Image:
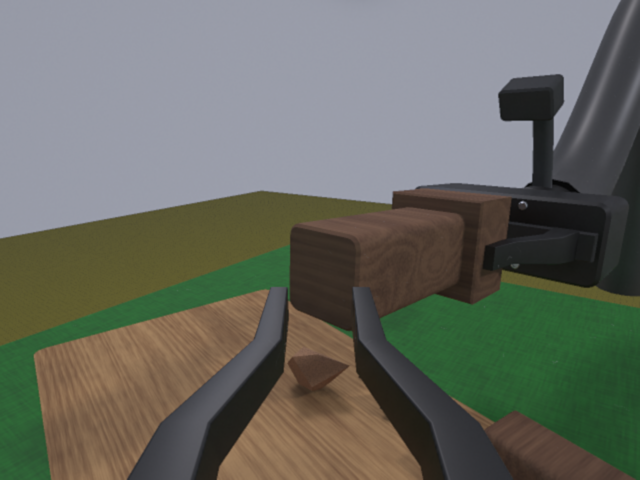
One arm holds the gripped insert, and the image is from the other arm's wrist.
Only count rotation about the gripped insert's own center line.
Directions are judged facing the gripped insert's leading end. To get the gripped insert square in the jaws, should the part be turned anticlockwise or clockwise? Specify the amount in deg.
0°
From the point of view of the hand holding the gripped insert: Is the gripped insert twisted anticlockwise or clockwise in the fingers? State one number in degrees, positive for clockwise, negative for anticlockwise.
0
